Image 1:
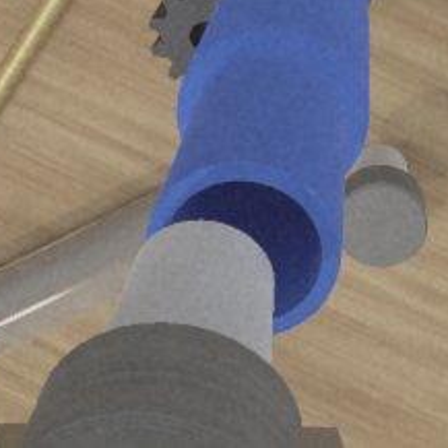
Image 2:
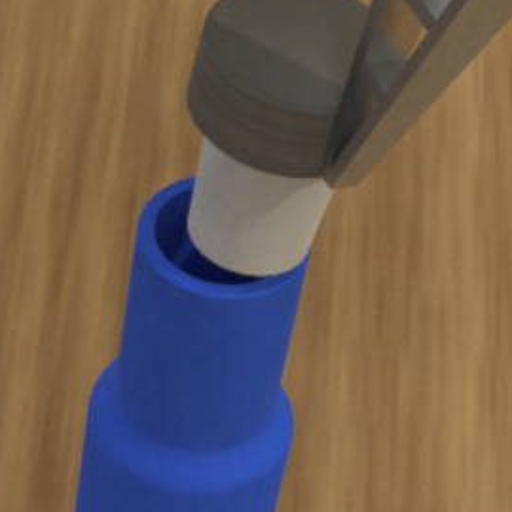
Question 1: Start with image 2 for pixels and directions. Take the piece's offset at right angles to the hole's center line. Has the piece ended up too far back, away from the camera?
No
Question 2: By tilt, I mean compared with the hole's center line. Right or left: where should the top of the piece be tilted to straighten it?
left
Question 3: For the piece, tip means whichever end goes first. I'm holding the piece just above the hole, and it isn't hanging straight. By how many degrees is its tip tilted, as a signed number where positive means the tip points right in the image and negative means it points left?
-5°
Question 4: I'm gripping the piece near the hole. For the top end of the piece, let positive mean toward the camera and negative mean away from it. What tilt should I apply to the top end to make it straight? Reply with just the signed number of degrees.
3
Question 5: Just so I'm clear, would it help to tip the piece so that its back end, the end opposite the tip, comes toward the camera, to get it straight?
Yes
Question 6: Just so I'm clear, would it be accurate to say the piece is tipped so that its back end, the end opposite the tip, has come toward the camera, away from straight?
No
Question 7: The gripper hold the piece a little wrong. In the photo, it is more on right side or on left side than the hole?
Right side
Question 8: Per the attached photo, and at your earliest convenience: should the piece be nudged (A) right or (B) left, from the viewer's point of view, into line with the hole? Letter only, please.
B
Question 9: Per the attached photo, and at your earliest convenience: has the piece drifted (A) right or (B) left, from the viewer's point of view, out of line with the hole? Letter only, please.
A
